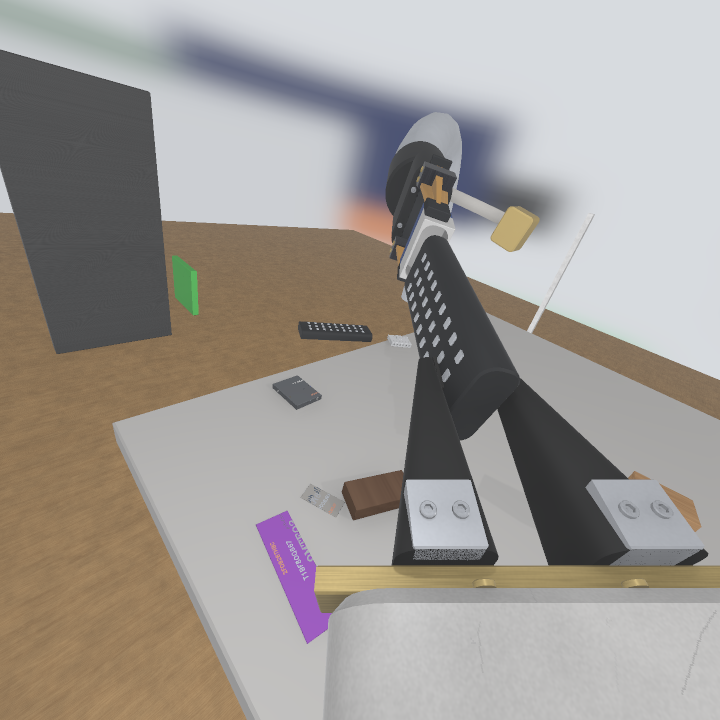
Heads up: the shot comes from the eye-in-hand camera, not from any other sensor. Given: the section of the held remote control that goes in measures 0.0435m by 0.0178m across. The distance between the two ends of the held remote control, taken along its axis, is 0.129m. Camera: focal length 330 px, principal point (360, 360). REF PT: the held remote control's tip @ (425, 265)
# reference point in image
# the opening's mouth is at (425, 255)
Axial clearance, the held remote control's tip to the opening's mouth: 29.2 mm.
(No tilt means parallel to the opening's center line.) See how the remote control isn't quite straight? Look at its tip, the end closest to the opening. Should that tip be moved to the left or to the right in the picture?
Right
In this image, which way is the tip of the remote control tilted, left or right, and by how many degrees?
Left, 7 degrees
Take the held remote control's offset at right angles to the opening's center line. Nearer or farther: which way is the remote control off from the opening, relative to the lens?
Nearer
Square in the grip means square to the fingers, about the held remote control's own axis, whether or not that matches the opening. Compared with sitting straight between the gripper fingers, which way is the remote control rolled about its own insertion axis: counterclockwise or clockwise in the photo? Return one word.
clockwise
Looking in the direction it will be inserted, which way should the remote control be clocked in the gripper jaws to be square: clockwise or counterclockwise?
Counterclockwise
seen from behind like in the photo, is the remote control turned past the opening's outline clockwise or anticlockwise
clockwise
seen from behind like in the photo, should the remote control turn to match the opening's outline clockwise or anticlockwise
anticlockwise
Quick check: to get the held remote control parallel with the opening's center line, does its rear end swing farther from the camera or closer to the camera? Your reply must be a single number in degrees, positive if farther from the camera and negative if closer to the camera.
2
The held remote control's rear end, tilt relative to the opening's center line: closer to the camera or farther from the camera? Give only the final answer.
Closer
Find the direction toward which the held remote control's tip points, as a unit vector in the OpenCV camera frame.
[0.00, -0.65, 0.76]
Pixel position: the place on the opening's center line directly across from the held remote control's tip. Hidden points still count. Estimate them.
(427, 274)
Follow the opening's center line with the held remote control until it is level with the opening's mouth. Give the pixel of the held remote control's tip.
(424, 247)
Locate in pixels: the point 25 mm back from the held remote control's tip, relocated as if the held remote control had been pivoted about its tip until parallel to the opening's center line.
(426, 284)
